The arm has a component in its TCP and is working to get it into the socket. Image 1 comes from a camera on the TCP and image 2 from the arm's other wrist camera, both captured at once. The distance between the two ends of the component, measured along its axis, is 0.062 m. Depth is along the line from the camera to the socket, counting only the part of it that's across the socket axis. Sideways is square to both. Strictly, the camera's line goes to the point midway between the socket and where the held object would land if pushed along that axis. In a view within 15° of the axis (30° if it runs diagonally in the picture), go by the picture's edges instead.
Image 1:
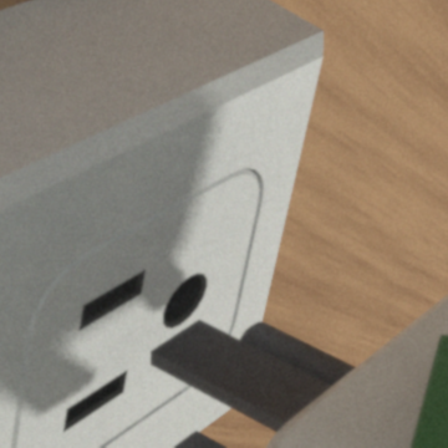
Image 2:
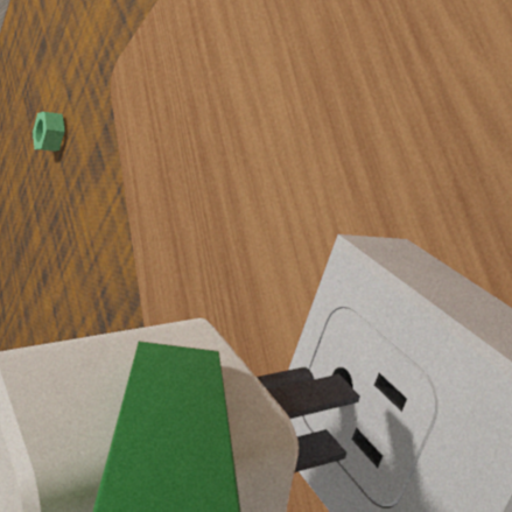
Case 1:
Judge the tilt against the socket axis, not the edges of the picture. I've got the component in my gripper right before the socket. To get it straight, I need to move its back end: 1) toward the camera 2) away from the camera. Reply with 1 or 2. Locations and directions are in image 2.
1
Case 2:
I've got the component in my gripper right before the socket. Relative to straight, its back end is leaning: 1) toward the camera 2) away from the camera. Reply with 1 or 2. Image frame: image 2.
2
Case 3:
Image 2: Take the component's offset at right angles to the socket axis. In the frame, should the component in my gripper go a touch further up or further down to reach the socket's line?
down
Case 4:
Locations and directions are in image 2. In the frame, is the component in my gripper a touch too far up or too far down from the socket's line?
up
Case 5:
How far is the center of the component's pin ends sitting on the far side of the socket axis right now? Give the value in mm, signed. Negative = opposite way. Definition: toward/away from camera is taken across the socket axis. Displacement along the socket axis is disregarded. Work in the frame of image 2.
0.4
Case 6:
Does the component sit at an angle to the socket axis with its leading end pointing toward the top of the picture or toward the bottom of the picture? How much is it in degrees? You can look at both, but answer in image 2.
up, 8°
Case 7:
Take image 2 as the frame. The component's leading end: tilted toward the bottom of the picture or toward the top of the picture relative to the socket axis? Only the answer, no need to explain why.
up
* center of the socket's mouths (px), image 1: (143, 326)
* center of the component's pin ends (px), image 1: (208, 370)
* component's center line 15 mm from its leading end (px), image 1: (332, 435)
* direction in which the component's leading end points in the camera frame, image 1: [-0.84, -0.26, 0.48]
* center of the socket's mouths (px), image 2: (360, 402)
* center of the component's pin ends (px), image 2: (326, 397)
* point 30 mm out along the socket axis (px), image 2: (231, 410)
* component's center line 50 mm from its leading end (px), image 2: (73, 457)
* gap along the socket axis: 8.0 mm
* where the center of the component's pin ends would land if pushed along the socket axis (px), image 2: (358, 395)
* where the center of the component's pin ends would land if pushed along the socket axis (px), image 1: (149, 327)
